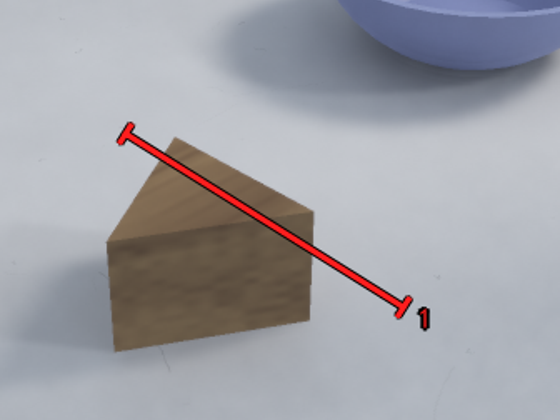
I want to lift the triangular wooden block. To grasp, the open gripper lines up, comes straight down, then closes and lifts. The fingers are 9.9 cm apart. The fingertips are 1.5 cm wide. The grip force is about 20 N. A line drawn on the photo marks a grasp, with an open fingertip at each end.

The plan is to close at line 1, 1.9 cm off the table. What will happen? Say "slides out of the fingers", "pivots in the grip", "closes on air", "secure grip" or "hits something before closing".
secure grip
